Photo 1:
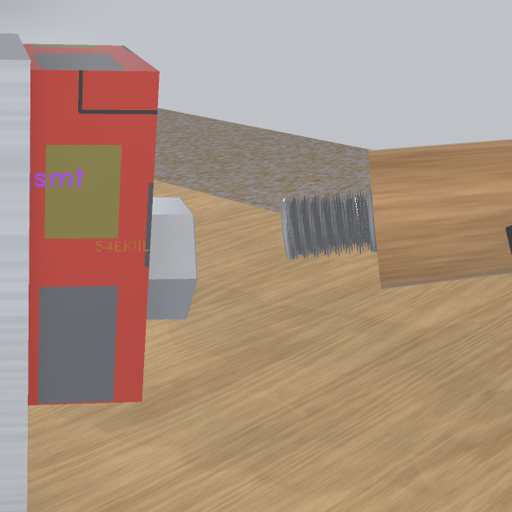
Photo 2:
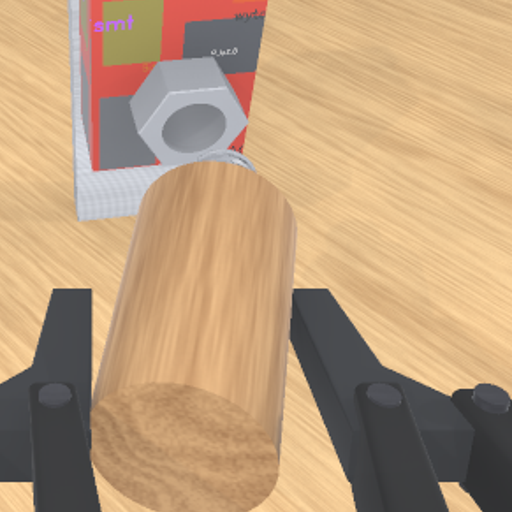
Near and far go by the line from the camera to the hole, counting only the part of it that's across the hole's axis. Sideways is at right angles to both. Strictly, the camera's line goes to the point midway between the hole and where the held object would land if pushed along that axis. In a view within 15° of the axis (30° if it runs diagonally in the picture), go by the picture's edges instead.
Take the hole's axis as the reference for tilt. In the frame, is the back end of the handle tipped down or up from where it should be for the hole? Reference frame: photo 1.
up
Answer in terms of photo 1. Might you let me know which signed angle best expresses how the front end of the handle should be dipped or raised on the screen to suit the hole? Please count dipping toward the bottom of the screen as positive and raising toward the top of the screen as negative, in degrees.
-5.1°
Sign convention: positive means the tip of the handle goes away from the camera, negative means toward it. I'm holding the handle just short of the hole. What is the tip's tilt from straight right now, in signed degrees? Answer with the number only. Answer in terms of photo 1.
24.5
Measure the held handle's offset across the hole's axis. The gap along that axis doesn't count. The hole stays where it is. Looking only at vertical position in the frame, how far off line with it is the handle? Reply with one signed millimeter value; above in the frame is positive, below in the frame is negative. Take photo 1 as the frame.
+7 mm
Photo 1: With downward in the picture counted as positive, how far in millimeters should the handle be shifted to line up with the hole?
+7 mm
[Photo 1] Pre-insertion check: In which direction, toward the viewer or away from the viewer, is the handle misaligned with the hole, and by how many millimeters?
Toward the viewer, 2 mm
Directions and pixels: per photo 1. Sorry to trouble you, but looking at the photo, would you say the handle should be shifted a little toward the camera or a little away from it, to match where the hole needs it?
away
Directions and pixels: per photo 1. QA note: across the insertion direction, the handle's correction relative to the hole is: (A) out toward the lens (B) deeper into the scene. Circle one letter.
B
